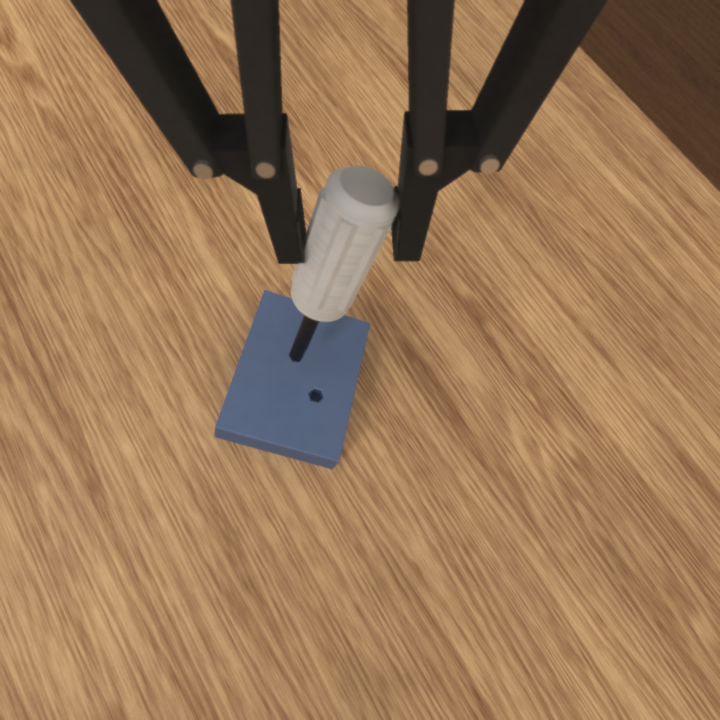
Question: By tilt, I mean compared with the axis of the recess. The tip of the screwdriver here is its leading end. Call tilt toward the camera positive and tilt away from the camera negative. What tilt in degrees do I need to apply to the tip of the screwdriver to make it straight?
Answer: -5°
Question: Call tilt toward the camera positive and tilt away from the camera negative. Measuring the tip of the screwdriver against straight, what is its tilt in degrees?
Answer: +5°
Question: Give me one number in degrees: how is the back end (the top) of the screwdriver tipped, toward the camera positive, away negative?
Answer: -5°
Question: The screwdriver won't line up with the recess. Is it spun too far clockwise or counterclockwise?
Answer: It's spun 13° too far counterclockwise.
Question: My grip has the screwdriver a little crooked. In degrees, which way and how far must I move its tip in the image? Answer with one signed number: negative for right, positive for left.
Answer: -2°
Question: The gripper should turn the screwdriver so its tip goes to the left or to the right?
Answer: So the tip goes to the right.
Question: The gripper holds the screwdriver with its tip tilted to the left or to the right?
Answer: The tip is tilted to the left.
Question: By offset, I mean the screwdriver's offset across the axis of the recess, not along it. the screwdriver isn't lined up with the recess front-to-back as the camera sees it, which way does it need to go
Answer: forward, toward the camera
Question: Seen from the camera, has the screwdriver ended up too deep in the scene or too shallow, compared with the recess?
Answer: Too deep
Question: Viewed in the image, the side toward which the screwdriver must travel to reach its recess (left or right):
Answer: Right
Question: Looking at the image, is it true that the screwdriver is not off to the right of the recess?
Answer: Yes
